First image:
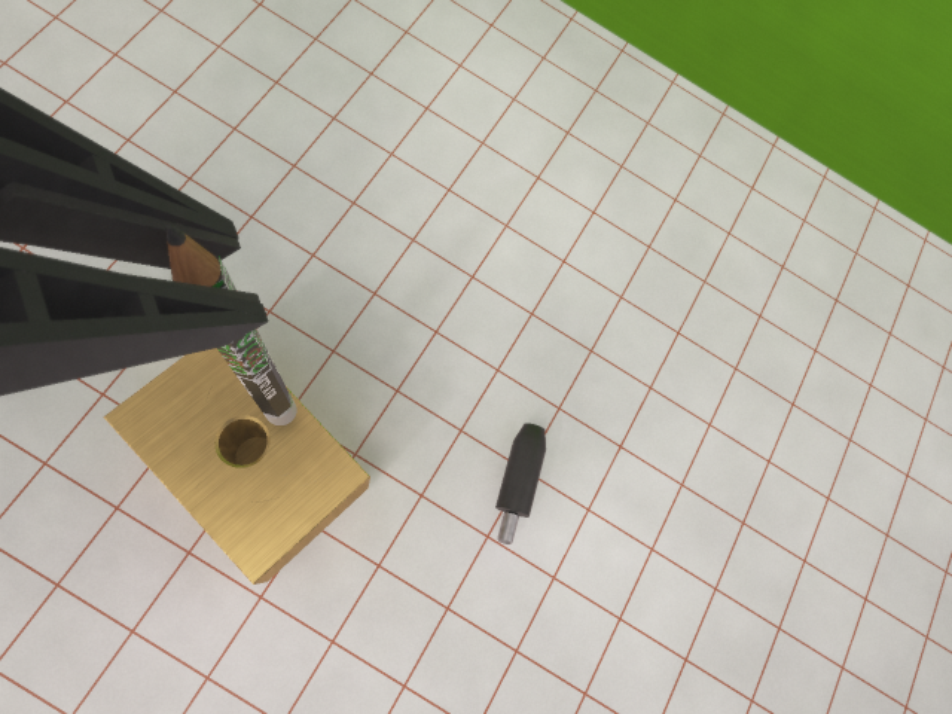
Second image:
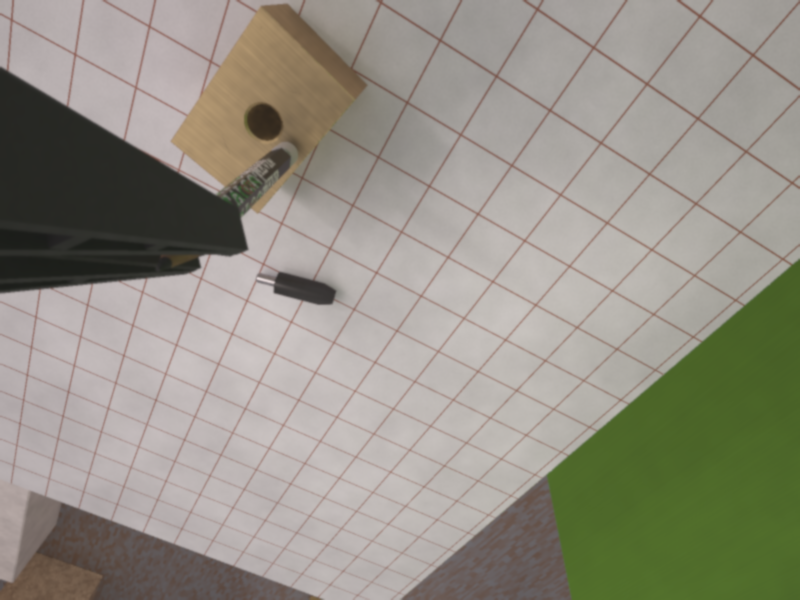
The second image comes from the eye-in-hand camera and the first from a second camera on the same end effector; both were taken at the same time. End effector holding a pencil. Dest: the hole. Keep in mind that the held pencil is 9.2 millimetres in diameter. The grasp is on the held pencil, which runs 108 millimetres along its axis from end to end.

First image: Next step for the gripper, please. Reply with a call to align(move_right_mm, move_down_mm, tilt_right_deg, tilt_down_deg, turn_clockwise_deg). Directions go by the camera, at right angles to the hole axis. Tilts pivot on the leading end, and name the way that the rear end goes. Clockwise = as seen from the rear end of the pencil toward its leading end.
align(-10.8, 8.8, 3, 2, 0)
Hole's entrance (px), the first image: (242, 441)
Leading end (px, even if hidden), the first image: (281, 411)
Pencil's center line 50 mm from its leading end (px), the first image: (247, 355)
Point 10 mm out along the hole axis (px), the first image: (237, 435)
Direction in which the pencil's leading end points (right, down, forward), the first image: [-0.12, 0.32, 0.94]
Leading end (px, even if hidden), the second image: (287, 153)
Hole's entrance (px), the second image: (263, 123)
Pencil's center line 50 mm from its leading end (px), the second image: (247, 189)
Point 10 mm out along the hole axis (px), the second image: (255, 129)
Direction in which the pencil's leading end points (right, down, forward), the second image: [0.05, -0.49, 0.87]
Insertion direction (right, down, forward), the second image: [0.09, -0.53, 0.84]
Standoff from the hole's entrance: 3.3 mm
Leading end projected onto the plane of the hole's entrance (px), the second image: (289, 151)
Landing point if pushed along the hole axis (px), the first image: (282, 413)
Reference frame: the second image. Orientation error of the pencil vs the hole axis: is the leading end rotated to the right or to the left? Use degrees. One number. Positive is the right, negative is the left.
-2
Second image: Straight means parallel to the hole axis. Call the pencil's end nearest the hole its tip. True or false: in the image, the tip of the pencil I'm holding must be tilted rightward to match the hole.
True
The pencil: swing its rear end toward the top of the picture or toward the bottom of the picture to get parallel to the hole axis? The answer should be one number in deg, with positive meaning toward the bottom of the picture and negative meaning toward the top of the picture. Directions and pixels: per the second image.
3
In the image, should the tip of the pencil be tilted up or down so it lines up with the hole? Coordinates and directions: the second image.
up
